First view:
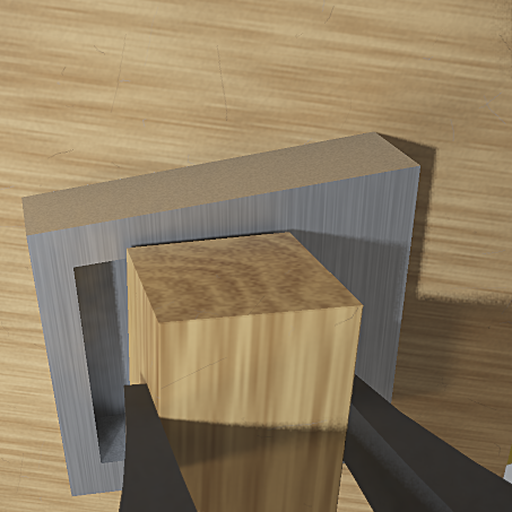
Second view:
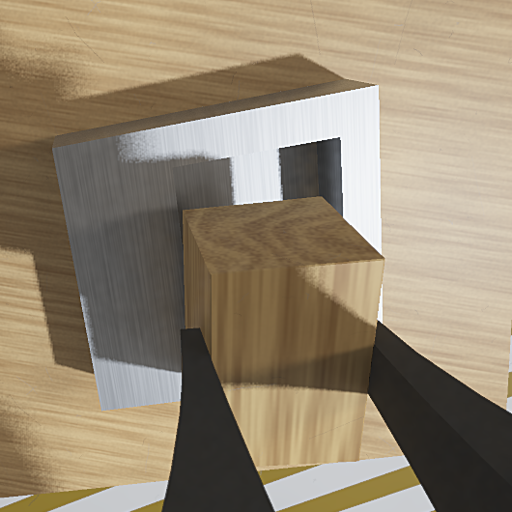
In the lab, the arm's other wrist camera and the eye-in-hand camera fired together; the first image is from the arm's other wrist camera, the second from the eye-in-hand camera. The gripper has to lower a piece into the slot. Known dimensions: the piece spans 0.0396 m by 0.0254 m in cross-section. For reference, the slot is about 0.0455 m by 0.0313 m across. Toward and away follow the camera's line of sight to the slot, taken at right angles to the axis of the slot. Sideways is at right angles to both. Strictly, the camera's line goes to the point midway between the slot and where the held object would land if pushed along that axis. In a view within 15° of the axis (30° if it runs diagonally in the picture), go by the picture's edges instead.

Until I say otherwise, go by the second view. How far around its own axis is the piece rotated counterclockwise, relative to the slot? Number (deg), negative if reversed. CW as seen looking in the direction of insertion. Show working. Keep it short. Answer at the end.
Across its leading end, its midline runs from [184, 299] to [314, 289]
Matched to the slot, that would run from [184, 304] to [314, 284]
So it's rolled about 5° clockwise
=> -5
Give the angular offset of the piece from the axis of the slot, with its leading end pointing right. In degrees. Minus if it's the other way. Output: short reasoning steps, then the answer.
Leading end at [248, 294]
20 mm back along its center line: [276, 348]
If it were straight, that would be at [275, 338]
The difference has a component of 2.6 px right
At about 5.92 px/mm, that's 2.6 / 5.92 = 0.4 mm
Its back end leans asin(0.4 / 20) = 1° that way, so its leading end points left
=> -1
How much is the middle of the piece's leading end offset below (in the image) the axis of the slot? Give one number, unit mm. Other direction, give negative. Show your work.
Leading end at [248, 294], slot at [263, 262]
Gap along the axis ≈ 3.8 mm
Pushed straight in, it lands at [244, 287]
Its miss has a component of 26.4 px down in the image
Scale that way ≈ 4.58 px/mm
Offset = 26.4 / 4.58 = 5.8 mm
=> 5.8
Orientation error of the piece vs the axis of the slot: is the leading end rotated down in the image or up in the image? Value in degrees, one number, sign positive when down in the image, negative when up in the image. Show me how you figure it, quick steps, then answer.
Leading end at [248, 294]
20 mm back along its center line: [276, 348]
If it were straight, that would be at [275, 338]
The difference has a component of 10.5 px down in the image
At about 5.2 px/mm, that's 10.5 / 5.2 = 2.0 mm
Its back end leans asin(2.0 / 20) = 6° that way, so its leading end points up in the image
=> -6
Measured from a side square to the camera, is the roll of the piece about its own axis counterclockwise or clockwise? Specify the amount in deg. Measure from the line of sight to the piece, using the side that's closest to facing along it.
24° clockwise
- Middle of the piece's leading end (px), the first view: [203, 346]
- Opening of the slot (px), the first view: [175, 361]
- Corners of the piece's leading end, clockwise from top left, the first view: [126, 247], [288, 231], [273, 435], [131, 445]
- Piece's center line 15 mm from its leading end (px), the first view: [227, 392]
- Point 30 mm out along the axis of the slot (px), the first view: [219, 478]
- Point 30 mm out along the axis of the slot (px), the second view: [312, 324]
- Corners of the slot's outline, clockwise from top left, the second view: [172, 167], [340, 136], [348, 349], [197, 369]
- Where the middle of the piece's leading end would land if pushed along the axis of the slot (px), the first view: [198, 334]
